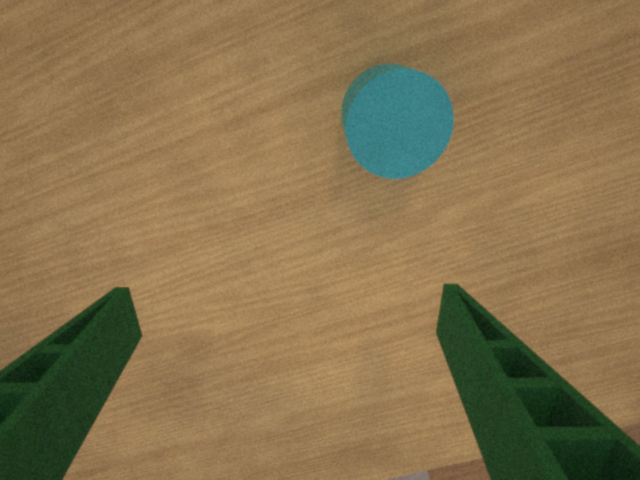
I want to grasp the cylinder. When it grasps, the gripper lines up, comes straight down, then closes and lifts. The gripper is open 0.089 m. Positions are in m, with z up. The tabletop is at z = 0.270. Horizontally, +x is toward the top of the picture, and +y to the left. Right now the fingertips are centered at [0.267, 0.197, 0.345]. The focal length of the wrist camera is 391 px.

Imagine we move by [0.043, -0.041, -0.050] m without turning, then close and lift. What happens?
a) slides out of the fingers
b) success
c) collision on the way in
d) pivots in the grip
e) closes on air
b

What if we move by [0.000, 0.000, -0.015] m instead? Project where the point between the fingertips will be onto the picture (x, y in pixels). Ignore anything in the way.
[290, 283]

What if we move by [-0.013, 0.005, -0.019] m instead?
[277, 307]
